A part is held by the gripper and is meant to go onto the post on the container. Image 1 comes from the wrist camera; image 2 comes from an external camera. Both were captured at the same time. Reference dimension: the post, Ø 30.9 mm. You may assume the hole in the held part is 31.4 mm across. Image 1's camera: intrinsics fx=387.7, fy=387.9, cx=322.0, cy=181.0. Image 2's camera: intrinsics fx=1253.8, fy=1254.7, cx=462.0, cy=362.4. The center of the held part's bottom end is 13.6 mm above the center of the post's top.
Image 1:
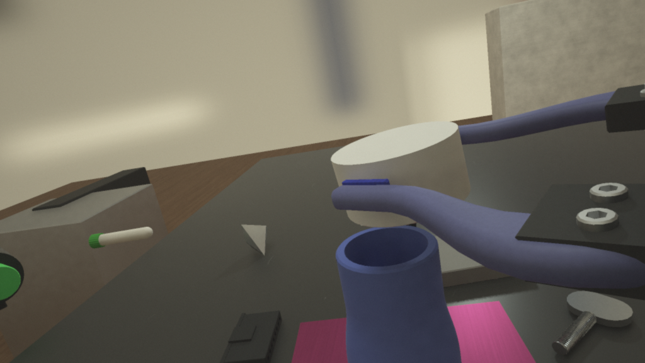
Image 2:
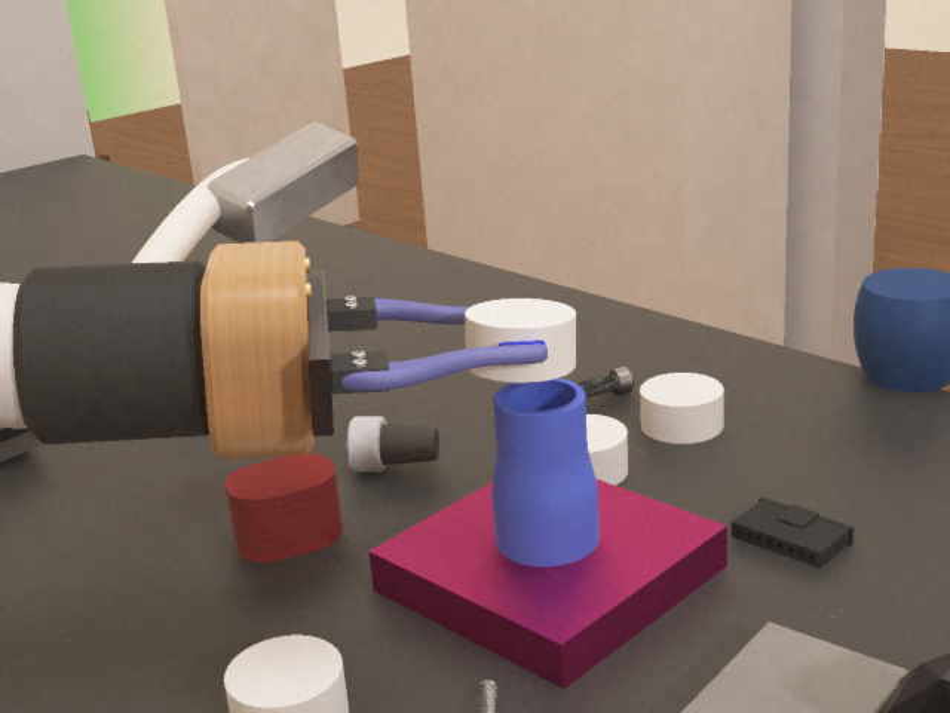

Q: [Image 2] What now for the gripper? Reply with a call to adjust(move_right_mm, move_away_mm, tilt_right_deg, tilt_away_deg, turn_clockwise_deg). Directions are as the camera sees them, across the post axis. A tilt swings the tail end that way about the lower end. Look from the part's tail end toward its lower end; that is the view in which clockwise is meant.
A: adjust(5.4, 6.2, -4, -5, 0)
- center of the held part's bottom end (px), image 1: [406, 199]
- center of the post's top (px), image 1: [385, 245]
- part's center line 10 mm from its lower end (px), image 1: [398, 167]
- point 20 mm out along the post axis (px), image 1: [375, 183]
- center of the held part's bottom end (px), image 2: [520, 365]
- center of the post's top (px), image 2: [538, 394]
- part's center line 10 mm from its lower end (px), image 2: [520, 336]
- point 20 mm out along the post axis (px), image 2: [535, 339]
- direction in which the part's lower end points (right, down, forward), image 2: [0.01, 0.95, 0.31]
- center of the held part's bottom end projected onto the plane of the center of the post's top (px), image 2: [523, 403]
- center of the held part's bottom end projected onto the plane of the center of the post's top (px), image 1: [412, 241]
